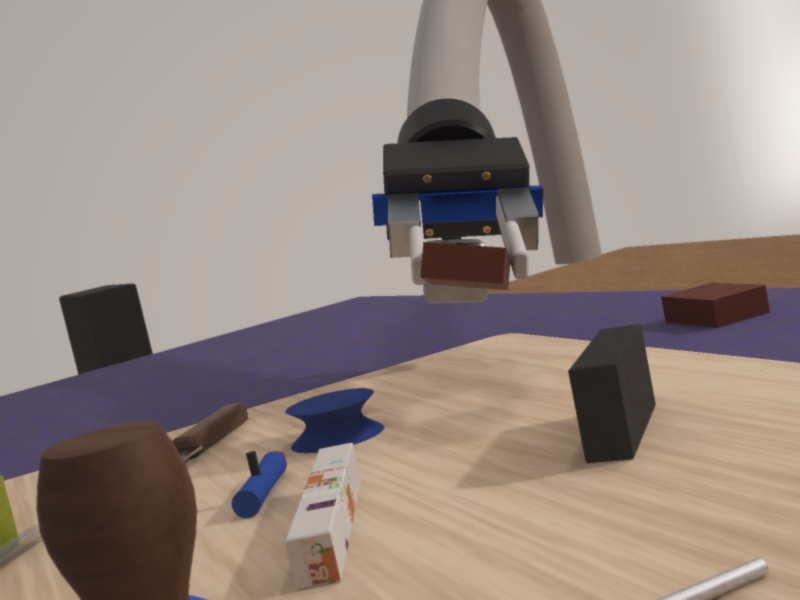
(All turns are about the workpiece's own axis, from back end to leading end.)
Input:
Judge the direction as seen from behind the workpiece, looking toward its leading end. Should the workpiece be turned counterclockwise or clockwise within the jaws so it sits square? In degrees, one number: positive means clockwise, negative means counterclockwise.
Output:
+8
